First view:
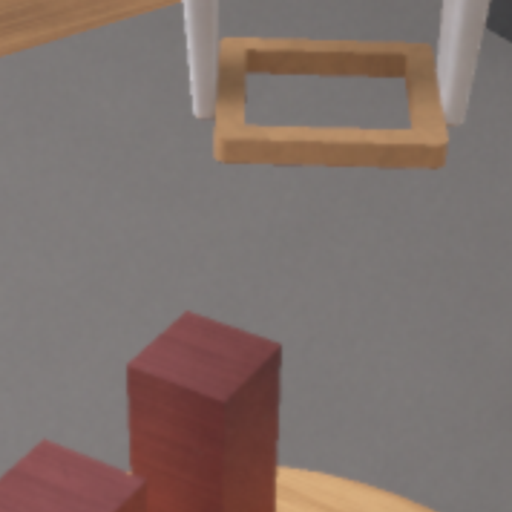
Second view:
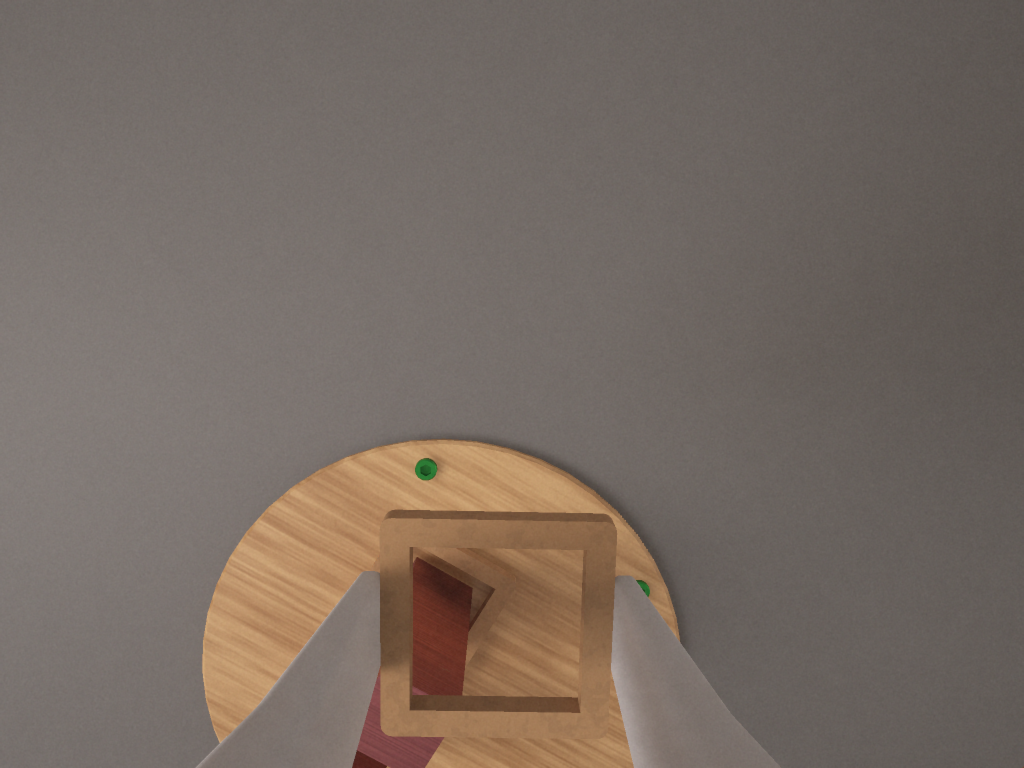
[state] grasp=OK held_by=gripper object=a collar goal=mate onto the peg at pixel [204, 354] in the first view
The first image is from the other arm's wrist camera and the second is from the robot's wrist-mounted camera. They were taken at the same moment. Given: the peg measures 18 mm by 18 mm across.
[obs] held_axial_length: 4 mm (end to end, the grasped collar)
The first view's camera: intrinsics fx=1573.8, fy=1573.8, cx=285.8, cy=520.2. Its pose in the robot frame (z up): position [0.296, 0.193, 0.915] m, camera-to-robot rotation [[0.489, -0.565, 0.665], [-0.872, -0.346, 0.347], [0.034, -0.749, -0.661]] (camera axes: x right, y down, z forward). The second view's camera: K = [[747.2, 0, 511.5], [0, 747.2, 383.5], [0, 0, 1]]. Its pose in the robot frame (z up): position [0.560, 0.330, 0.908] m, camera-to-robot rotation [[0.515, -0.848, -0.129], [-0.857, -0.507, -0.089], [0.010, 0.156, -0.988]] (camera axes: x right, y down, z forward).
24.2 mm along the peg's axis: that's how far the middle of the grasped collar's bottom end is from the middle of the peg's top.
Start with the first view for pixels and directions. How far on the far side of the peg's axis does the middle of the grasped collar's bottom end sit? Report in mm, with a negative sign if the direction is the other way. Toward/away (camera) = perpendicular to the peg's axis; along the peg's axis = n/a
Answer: 35.8

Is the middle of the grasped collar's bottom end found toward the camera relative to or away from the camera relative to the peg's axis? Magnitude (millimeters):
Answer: 35.8 mm away

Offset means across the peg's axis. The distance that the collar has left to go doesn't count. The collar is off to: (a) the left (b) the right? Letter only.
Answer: b

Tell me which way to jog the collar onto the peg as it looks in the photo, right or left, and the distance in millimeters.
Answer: Left, 18.7 millimeters

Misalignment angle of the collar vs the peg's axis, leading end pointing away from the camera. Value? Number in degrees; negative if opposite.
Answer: 0

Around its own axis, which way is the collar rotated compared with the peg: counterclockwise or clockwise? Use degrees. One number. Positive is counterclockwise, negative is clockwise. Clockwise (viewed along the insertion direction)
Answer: 30

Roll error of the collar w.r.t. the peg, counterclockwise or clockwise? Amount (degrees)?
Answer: 30 degrees counterclockwise
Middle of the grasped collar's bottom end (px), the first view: [327, 112]
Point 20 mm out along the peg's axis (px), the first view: [204, 245]
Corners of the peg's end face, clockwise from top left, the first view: [126, 365], [186, 310], [282, 344], [224, 401]
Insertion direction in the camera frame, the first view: [-0.03, 0.75, 0.66]
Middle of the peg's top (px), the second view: [399, 726]
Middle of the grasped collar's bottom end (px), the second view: [496, 618]
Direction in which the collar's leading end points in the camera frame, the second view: [-0.01, -0.16, 0.99]
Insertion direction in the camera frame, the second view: [-0.01, -0.16, 0.99]
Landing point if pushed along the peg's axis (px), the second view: [498, 560]
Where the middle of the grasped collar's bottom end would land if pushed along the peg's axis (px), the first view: [320, 239]
